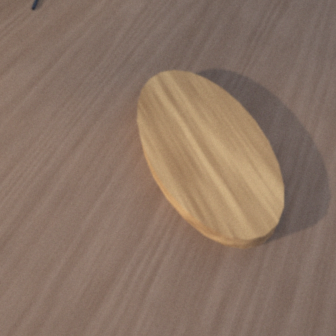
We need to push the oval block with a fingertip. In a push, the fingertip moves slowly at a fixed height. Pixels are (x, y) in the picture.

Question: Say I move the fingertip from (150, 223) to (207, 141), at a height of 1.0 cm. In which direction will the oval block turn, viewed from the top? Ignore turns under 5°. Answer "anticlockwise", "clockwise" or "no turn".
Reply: no turn
